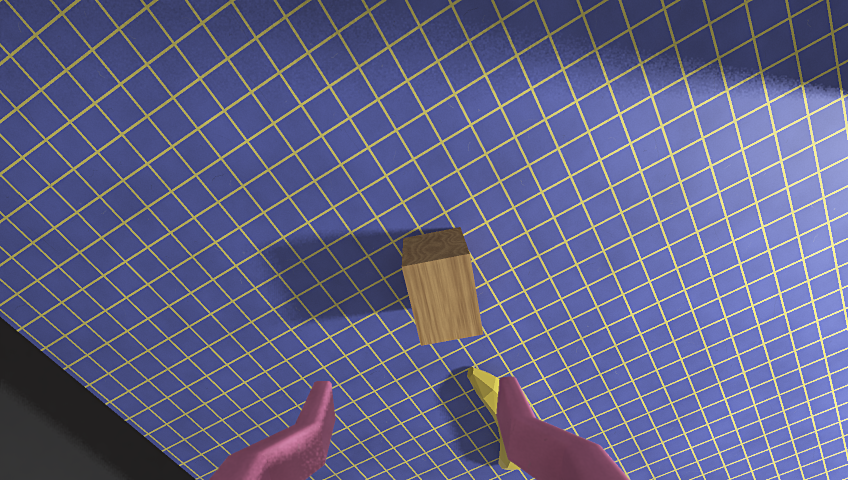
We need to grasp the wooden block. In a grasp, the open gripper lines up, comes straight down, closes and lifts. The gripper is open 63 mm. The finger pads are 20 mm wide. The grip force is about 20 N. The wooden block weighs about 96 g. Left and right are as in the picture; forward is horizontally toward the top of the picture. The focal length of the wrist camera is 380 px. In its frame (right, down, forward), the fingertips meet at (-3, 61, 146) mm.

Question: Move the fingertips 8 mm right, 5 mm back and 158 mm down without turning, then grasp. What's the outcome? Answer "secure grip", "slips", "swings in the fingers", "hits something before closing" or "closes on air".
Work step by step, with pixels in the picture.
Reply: Open fingertips: (384, 250) and (465, 249)
Their height above the table: 12 mm
Way in: a finger hits the wooden block at (475, 285).
Answer: hits something before closing

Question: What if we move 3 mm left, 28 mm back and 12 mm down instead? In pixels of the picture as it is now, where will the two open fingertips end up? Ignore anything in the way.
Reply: (336, 430) and (479, 426)

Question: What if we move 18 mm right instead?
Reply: (379, 400) and (542, 396)

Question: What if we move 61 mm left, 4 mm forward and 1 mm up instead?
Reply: (167, 399) and (337, 395)

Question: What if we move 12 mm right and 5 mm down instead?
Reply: (366, 391) and (524, 387)

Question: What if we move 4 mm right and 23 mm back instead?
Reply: (349, 445) and (503, 441)

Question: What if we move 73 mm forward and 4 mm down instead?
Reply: (315, 217) and (511, 215)

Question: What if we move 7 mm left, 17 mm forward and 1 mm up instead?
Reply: (309, 367) and (481, 363)

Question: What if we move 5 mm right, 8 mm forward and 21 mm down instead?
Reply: (352, 349) and (500, 346)
